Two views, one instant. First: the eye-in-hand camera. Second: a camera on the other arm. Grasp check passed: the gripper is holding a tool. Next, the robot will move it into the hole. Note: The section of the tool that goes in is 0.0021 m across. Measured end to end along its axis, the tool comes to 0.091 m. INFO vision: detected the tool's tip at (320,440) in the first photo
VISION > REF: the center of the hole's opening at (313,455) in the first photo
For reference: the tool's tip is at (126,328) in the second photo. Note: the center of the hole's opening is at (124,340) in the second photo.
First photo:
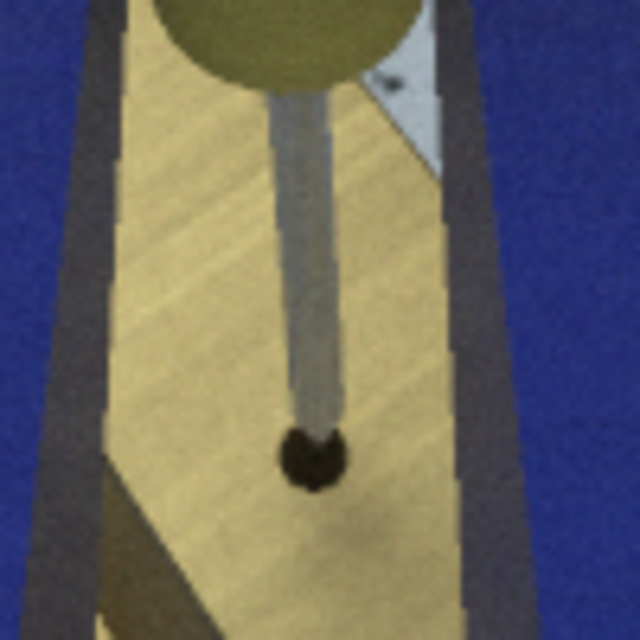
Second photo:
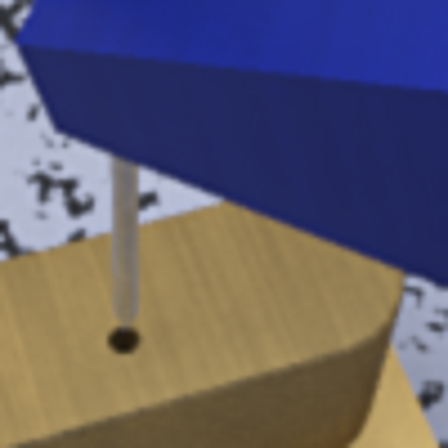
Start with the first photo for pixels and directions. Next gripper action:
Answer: It's lined up and straight, so slide it straight in.
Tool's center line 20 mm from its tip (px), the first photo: (304,195)
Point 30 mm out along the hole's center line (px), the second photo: (122,139)
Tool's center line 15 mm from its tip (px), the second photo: (125,235)
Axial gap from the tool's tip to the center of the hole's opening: 1.6 mm
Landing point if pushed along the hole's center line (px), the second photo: (126,337)
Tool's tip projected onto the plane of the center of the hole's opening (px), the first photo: (321,458)
